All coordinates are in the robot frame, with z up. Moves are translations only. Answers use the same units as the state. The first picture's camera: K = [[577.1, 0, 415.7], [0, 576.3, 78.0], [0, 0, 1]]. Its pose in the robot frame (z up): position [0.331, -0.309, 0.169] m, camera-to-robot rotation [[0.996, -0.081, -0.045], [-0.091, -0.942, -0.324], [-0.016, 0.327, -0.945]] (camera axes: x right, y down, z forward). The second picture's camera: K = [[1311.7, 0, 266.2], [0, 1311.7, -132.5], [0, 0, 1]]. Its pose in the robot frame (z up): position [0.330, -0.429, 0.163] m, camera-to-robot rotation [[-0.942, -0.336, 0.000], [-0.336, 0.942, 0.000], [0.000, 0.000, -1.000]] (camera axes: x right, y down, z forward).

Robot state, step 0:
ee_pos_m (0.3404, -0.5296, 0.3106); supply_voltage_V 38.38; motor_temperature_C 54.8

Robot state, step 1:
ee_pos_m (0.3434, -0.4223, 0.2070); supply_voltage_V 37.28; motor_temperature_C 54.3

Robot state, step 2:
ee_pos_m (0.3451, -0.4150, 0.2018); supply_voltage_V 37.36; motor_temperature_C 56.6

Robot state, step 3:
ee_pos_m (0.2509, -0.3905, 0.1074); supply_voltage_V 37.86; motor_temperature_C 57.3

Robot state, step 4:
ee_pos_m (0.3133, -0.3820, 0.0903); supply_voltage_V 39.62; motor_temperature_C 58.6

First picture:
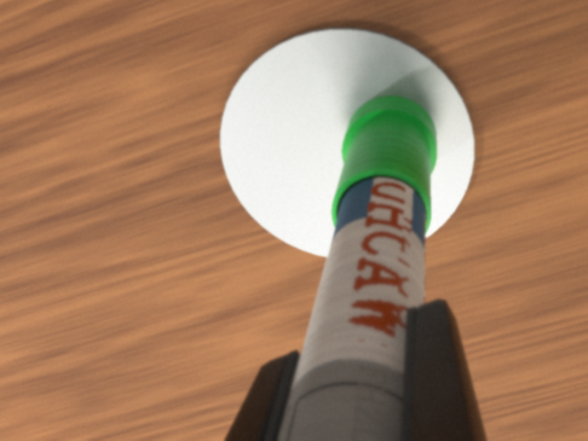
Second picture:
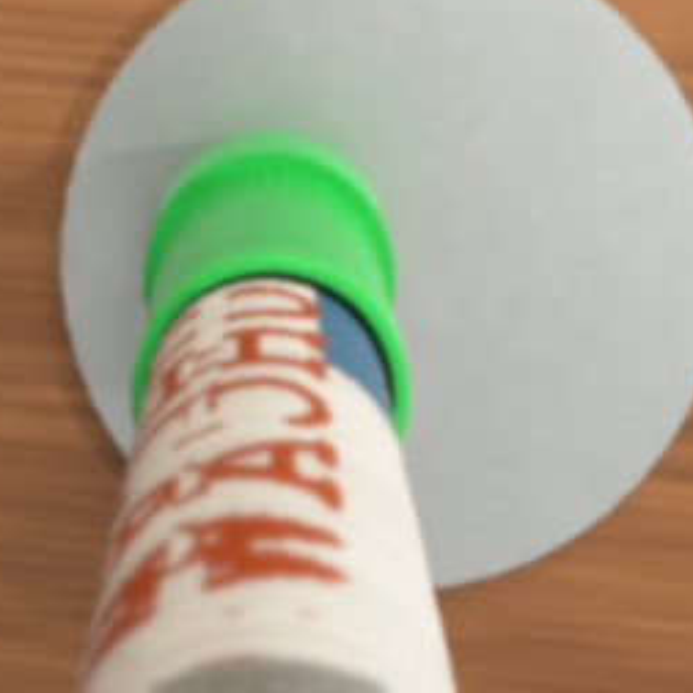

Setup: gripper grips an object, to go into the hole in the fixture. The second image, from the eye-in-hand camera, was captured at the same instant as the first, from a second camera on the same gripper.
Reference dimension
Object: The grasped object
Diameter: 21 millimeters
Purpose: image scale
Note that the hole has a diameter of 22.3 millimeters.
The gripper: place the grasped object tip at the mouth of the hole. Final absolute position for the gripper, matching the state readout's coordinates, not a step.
(0.3129, -0.3822, 0.0901)
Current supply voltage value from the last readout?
39.62 V
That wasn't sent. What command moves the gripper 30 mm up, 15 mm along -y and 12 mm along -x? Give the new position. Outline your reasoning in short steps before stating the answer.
Now at (0.3133, -0.3820, 0.0903)
Move by (-0.0120, -0.0150, 0.0300)
x: 0.3133 - 0.0120 = 0.3013
y: -0.3820 - 0.0150 = -0.3970
z: 0.0903 + 0.0300 = 0.1203
Answer: (0.3013, -0.3970, 0.1203)
